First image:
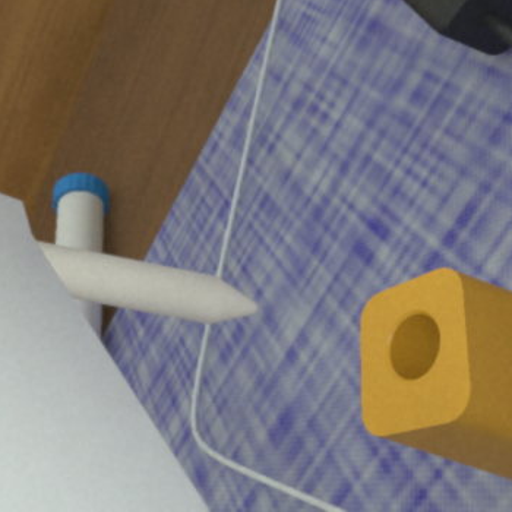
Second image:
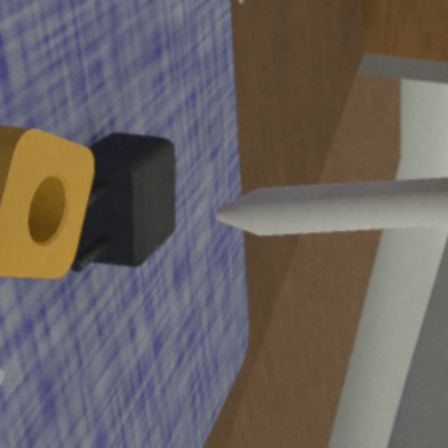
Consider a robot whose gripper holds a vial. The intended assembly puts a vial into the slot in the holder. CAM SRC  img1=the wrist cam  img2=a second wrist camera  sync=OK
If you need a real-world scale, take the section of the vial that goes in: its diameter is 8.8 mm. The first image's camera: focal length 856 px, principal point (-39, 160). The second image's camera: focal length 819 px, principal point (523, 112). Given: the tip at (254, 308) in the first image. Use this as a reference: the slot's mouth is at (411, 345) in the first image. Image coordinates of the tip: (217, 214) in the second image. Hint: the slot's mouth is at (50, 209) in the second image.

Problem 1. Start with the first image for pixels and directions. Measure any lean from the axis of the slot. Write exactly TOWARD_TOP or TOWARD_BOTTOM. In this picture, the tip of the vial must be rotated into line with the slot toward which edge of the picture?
TOWARD_BOTTOM
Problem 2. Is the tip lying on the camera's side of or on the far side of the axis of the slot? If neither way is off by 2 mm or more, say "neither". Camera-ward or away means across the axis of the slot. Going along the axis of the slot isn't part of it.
neither
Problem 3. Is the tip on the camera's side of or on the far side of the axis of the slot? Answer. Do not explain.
Far side
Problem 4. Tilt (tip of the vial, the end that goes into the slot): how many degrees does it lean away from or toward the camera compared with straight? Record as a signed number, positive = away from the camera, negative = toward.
-6°
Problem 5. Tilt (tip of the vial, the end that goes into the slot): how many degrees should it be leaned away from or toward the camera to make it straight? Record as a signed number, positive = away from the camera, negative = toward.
6°
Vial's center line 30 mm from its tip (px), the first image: (92, 276)
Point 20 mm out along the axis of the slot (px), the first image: (318, 313)
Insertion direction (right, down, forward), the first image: [0.93, 0.33, 0.16]
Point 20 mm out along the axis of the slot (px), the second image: (157, 221)
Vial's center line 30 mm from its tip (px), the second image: (378, 204)
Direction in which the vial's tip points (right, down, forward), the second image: [-1.00, 0.06, 0.02]
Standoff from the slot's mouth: 31.5 mm
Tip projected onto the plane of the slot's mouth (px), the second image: (47, 195)
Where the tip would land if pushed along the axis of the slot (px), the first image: (402, 359)
